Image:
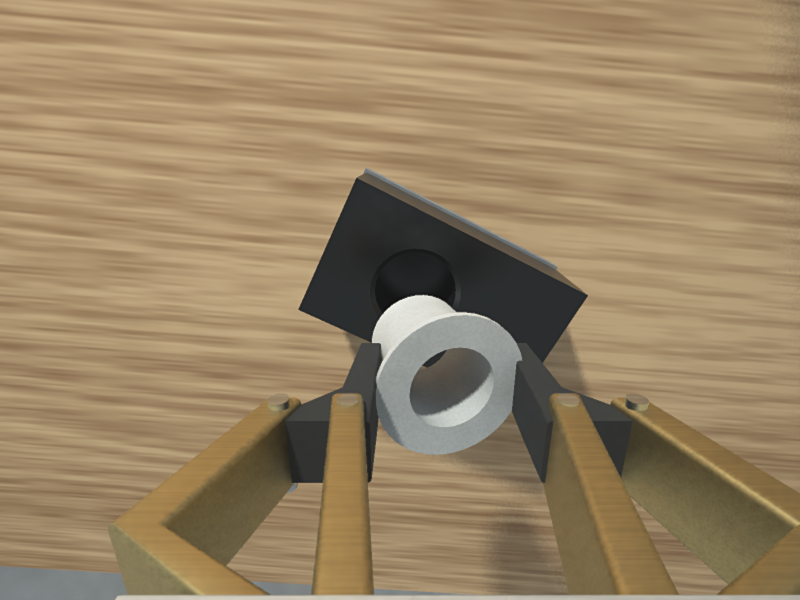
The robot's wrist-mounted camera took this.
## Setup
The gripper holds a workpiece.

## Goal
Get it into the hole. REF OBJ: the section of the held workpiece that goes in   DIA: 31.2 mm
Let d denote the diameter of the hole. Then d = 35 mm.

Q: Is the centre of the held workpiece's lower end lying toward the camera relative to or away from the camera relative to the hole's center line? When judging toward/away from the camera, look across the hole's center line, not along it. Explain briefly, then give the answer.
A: Leading end at [417, 339], hole at [415, 293]
Gap along the axis ≈ 41.9 mm
Pushed straight in, it lands at [415, 298]
Its miss has a component of 5.1 px away from the camera
Scale that way ≈ 2.2 px/mm
Offset = 5.1 / 2.2 = 2.3 mm
Answer: Away

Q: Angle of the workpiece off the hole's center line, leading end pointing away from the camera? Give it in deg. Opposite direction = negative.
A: -1

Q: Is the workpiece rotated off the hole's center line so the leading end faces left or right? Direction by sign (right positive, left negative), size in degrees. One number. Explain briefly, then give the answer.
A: Leading end at [417, 339]
30 mm back along its center line: [449, 383]
If it were straight, that would be at [419, 385]
The difference has a component of 29.7 px right
At about 3.68 px/mm, that's 29.7 / 3.68 = 8.1 mm
Its tail end leans asin(8.1 / 30) = 16° that way, so its leading end points left
Answer: -16
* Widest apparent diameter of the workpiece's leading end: 92 px
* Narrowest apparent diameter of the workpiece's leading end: 80 px
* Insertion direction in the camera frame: [0.00, -0.33, 0.94]
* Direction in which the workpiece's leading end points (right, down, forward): [-0.27, -0.32, 0.91]
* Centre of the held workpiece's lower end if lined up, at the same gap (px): [417, 332]
